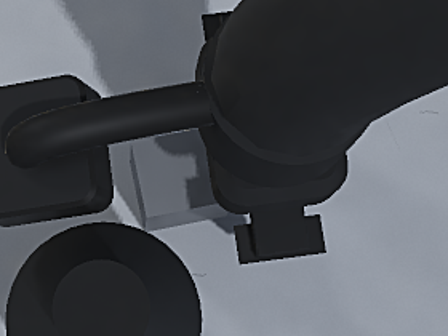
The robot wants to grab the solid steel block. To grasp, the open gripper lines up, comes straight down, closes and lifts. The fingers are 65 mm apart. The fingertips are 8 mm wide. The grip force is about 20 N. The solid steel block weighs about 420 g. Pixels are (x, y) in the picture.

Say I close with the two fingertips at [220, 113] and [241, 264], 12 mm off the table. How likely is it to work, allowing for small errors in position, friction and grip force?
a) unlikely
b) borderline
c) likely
c
